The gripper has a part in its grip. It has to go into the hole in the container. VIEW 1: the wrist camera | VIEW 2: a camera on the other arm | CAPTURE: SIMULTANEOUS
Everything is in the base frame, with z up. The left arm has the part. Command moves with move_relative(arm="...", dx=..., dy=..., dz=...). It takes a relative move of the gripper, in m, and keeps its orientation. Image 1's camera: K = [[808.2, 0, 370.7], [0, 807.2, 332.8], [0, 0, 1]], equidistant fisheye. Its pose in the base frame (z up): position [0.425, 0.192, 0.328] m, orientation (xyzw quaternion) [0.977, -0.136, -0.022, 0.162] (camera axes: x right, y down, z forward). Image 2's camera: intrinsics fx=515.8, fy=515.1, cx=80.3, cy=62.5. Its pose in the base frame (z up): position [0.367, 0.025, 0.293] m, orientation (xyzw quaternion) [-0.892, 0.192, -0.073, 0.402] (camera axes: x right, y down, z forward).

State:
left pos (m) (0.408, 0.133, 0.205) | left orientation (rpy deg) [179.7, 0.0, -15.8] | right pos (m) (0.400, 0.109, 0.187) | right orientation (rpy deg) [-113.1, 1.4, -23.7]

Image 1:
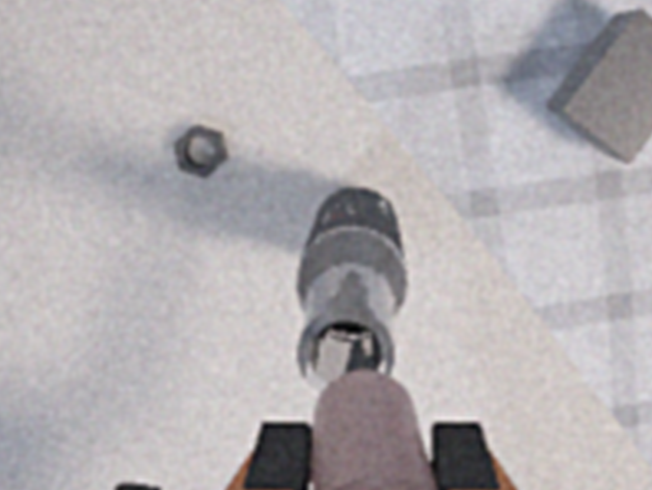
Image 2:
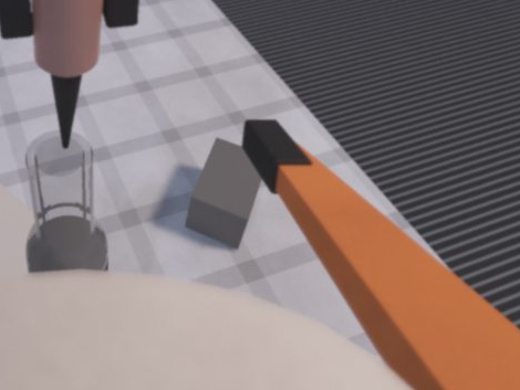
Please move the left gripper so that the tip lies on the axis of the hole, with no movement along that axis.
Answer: move_relative(arm="left", dx=-0.003, dy=-0.003, dz=0.000)

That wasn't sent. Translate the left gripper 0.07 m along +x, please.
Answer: move_relative(arm="left", dx=0.070, dy=0.000, dz=0.000)

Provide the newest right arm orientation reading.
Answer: [-113.1, 1.4, -23.7]
